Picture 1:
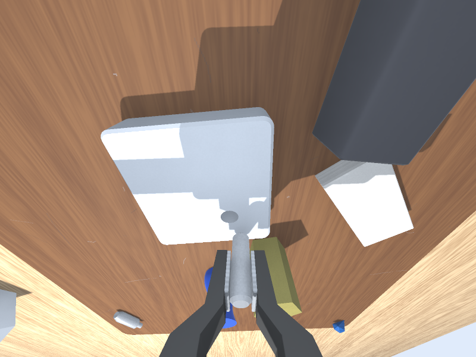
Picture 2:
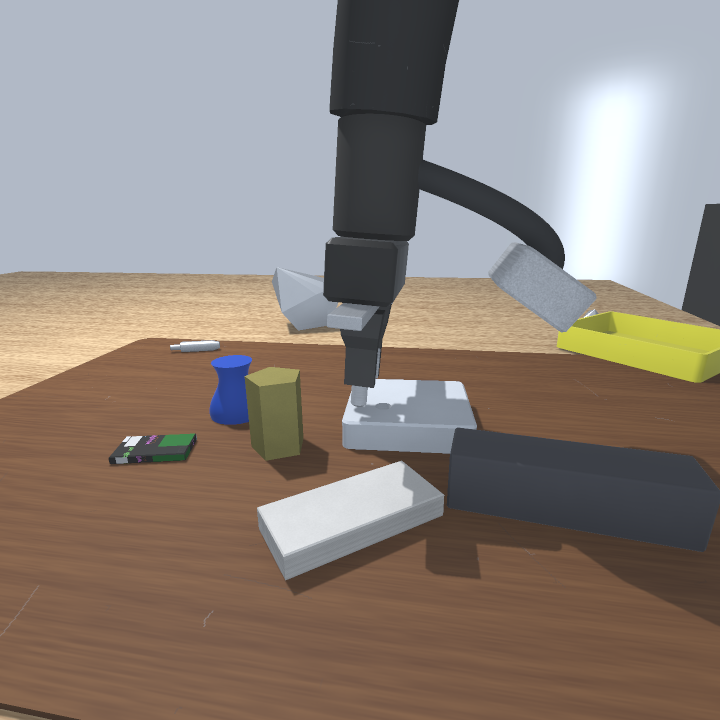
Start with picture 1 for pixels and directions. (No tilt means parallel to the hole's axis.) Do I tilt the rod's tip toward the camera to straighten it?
Yes.
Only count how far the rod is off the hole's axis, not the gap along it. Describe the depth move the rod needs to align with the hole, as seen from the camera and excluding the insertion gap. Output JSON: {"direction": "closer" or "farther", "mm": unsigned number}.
{"direction": "closer", "mm": 14.6}
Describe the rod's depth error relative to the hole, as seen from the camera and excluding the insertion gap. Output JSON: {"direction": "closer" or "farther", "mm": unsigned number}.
{"direction": "farther", "mm": 14.6}
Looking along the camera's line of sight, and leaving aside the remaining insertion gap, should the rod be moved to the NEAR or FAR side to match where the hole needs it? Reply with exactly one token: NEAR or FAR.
NEAR
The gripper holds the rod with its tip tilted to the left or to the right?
The tip is tilted to the right.
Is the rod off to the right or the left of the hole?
It's off to the right.
